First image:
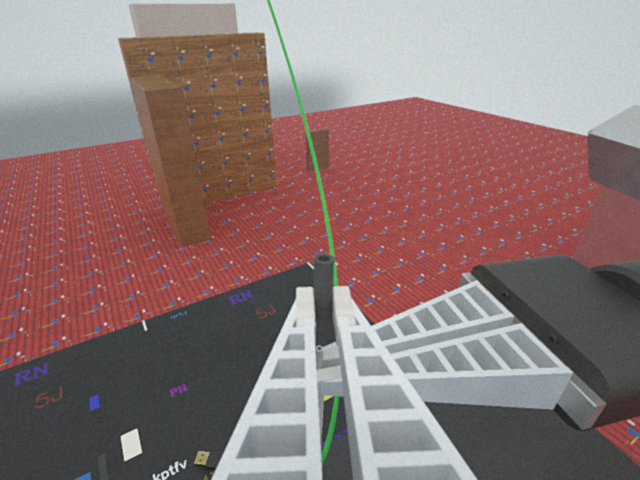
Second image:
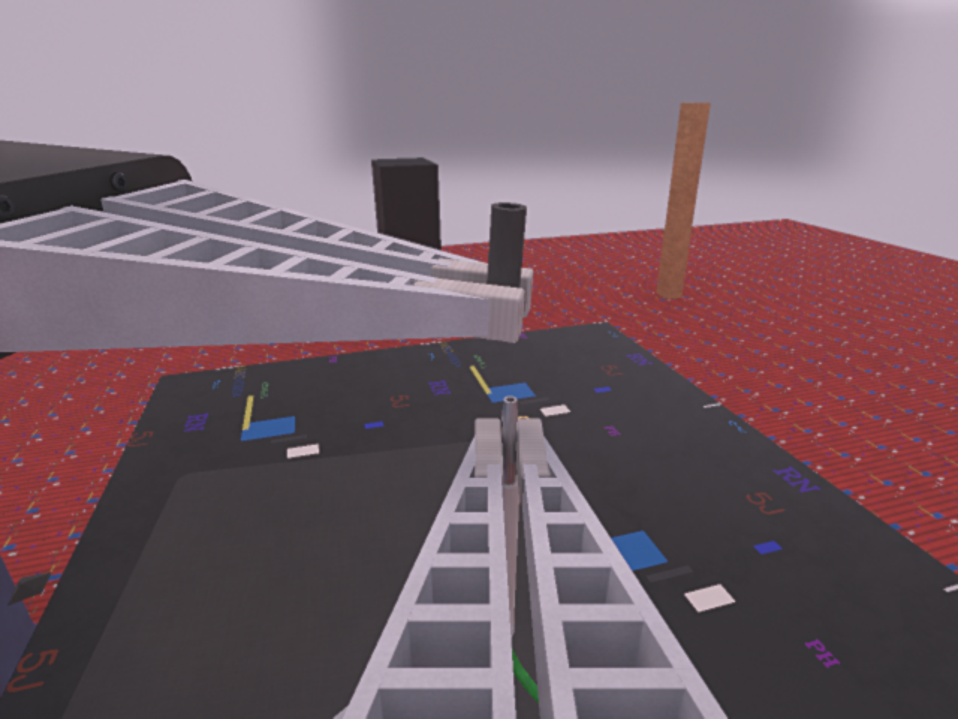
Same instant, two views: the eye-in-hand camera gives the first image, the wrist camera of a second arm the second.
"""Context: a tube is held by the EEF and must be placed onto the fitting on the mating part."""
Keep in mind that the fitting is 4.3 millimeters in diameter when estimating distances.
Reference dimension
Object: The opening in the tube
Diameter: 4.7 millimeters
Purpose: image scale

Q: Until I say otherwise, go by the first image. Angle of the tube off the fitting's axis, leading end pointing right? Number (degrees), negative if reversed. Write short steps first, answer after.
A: Leading end at (323, 315)
20 mm back along its center line: (323, 273)
If it were straight, that would be at (325, 274)
The difference has a component of 1.4 px left
At about 2.64 px/mm, that's 1.4 / 2.64 = 0.5 mm
Its tail end leans asin(0.5 / 20) = 1° that way, so its leading end points right
=> 1
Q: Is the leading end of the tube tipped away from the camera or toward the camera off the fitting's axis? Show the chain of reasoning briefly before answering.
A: If it were straight, the tube would be seen about 49° from end-on
It's seen about 51° from end-on
Its tail end leans 51 - 49 = 2° away from the camera, so its leading end points toward the camera
=> Toward
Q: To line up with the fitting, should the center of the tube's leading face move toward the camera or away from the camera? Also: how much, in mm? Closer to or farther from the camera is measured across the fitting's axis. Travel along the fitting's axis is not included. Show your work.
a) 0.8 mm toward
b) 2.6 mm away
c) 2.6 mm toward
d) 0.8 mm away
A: The first image: leading end at (323, 315), fitting at (319, 348)
The second image: leading end at (500, 321), fitting at (510, 399)
Let g be the gap along the axis, d the offset away from the first image's camera, and s the offset to the right in the first image
s ≈ 1.0 mm
In the first image it looks 12.9 mm out along the axis: 0.69 g + 0.72 d = 12.9
In the second image it looks 18.0 mm out along the axis: 0.85 g - 0.12 d - 0.51 s = 18.0
Solving: g = 21.4 mm, d = -2.6 mm
=> b
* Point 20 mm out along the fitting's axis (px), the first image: (320, 313)
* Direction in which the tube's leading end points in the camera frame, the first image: [-0.01, 0.89, 0.46]
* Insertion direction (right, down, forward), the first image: [-0.03, 0.86, 0.50]
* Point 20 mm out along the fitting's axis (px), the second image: (512, 327)
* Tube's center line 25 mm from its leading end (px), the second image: (508, 213)
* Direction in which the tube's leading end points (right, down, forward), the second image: [-0.05, 0.89, 0.46]
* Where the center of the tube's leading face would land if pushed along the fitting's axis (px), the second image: (499, 400)
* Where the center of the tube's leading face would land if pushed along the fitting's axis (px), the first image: (321, 353)
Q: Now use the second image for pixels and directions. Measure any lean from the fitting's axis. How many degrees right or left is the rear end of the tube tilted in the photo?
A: 3° right.
